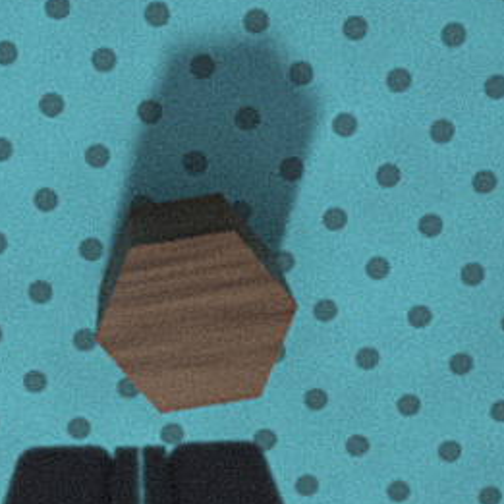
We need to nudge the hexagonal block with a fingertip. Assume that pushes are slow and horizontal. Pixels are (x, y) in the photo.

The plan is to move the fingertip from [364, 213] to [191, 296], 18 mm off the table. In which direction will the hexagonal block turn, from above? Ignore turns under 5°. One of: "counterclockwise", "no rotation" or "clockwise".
no rotation
